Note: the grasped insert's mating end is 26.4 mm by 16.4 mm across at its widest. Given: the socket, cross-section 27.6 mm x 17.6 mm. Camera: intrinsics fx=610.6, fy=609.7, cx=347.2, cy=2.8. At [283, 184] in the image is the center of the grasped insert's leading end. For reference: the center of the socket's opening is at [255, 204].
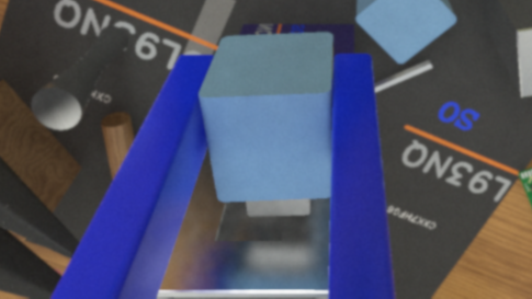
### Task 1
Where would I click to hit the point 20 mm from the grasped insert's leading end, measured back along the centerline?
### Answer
[277, 125]
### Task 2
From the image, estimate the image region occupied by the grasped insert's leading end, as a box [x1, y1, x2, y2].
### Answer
[249, 156, 312, 217]
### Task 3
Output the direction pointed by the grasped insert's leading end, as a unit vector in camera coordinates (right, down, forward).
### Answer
[0.04, 0.92, 0.38]
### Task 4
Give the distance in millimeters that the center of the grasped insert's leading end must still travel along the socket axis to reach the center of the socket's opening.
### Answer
5.2 mm
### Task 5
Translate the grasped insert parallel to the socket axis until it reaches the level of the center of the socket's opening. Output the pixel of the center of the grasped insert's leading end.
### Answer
[284, 199]
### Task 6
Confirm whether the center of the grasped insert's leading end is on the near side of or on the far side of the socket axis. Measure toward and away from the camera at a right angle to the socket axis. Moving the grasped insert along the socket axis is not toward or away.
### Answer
far side
